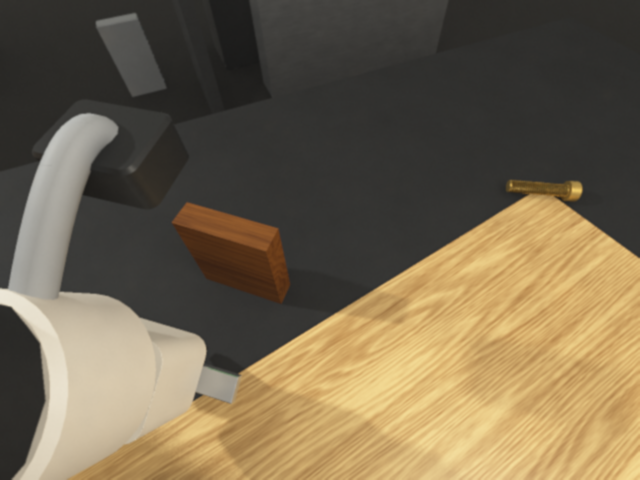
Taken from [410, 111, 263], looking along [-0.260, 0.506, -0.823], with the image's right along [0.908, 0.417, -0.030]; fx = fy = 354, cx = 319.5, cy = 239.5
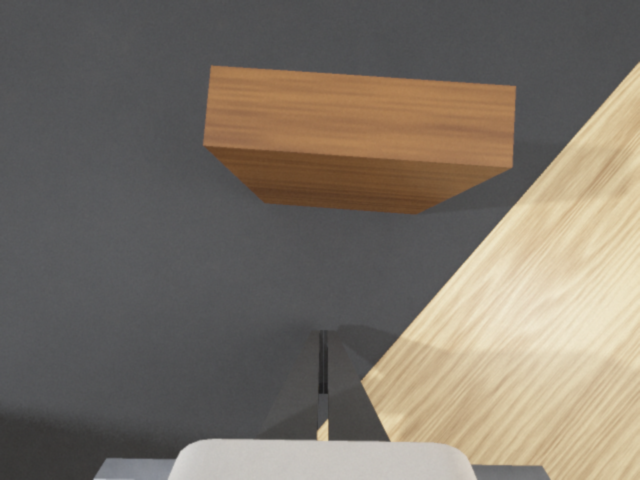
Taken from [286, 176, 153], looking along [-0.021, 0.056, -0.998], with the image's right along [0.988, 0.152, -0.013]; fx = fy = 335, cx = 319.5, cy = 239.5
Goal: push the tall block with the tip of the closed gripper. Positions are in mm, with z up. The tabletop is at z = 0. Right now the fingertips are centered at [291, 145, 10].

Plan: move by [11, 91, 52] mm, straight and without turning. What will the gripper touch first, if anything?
The tall block
